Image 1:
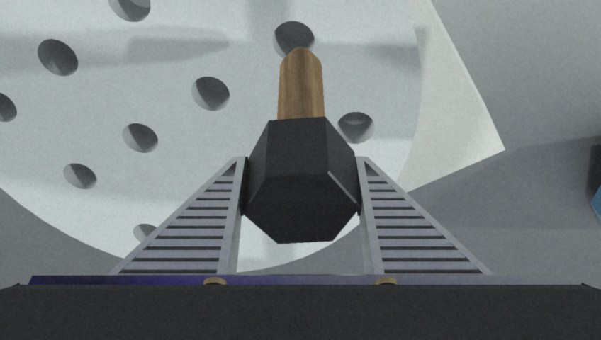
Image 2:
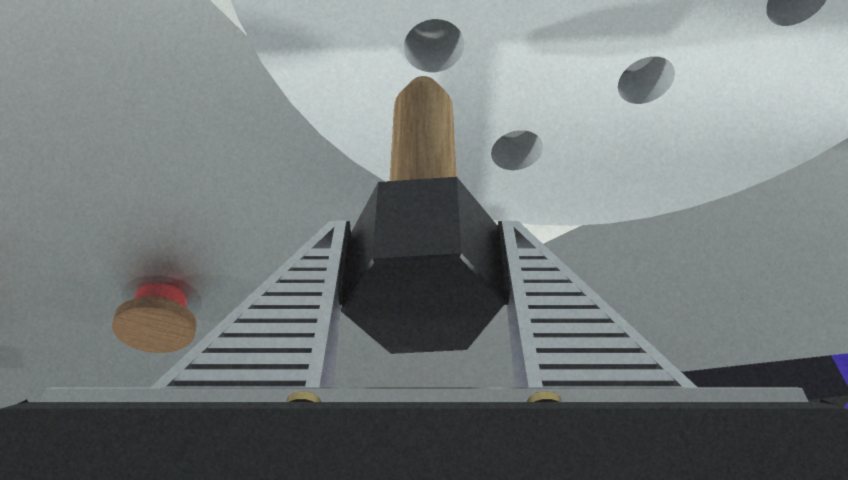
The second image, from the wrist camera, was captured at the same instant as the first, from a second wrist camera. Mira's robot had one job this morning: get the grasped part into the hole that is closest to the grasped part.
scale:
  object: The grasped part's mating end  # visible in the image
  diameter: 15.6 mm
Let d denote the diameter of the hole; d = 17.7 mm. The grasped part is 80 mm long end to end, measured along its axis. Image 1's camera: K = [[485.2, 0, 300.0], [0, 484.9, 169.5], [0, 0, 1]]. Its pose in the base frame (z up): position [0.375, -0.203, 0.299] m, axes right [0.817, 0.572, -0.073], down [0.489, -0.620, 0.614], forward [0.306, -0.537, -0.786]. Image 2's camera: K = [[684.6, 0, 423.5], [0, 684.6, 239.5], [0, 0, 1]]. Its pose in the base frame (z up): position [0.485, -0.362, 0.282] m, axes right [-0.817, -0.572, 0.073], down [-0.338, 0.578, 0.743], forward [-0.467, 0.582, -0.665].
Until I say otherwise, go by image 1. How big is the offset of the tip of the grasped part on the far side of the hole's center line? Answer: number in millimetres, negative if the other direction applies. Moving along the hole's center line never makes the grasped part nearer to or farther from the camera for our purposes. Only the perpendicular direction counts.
-3
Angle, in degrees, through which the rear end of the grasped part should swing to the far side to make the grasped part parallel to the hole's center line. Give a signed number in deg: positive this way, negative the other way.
-4
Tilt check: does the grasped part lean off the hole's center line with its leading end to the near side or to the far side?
near side
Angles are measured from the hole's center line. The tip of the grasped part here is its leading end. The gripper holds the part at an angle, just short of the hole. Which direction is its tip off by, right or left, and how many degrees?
Left, 5 degrees
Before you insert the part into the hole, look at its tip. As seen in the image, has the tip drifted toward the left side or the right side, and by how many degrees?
The left side, 5 degrees
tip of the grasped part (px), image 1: (300, 56)
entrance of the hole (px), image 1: (293, 41)
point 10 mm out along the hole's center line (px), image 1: (291, 51)
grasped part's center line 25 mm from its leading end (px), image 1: (300, 93)
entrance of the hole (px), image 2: (434, 46)
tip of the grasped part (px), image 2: (423, 89)
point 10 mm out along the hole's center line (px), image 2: (437, 66)
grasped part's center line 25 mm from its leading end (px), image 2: (423, 142)
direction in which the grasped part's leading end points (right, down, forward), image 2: [0.00, -0.68, 0.73]
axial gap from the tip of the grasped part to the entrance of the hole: 18 mm
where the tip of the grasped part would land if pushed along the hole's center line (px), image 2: (418, 52)
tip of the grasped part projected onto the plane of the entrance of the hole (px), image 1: (304, 37)
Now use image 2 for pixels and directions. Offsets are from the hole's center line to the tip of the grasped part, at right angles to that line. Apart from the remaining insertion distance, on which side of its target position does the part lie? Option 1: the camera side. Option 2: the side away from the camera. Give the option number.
2
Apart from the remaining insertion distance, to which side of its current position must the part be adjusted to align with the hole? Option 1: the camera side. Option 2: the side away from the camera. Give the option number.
1
